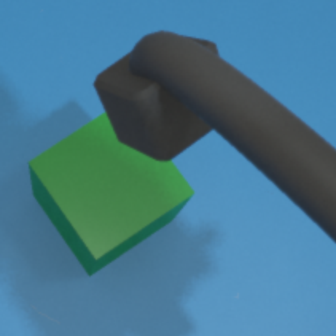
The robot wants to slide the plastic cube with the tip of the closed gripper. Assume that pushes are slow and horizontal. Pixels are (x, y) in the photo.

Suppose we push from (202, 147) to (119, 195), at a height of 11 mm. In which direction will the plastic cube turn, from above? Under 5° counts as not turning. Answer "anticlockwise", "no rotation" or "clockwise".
no rotation
